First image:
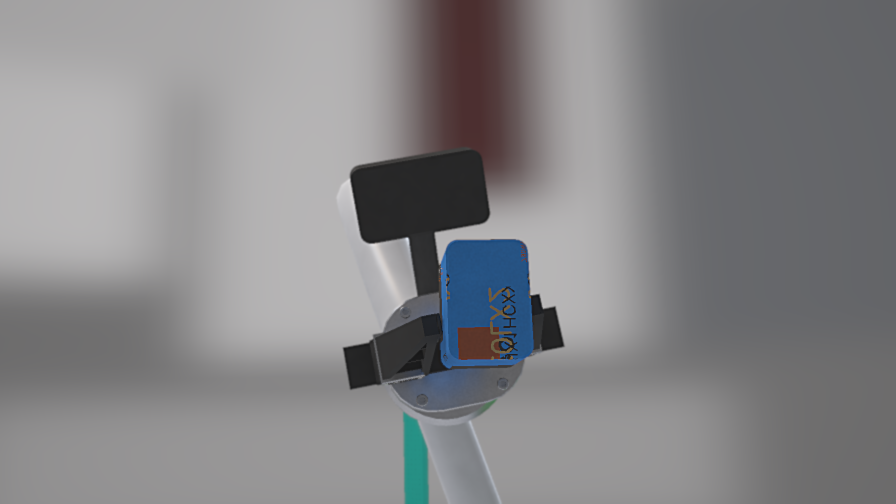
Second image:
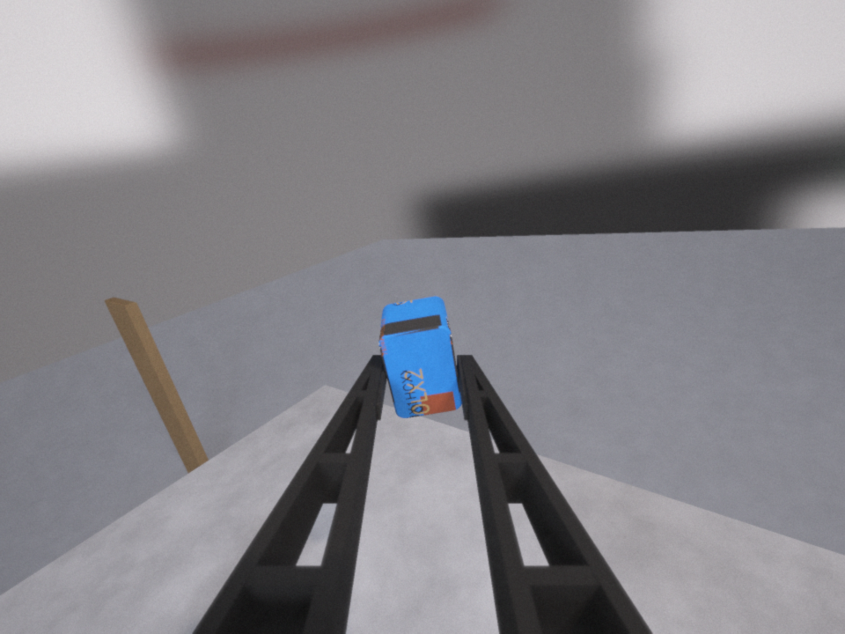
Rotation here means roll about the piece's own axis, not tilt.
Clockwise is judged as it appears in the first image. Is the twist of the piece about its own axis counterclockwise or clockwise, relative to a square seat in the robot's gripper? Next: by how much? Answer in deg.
10 deg clockwise

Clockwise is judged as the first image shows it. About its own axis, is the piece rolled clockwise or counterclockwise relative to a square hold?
clockwise

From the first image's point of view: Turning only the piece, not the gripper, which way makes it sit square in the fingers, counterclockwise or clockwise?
counterclockwise

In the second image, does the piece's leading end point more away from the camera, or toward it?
away

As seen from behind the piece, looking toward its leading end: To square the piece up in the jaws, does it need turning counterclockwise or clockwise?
clockwise
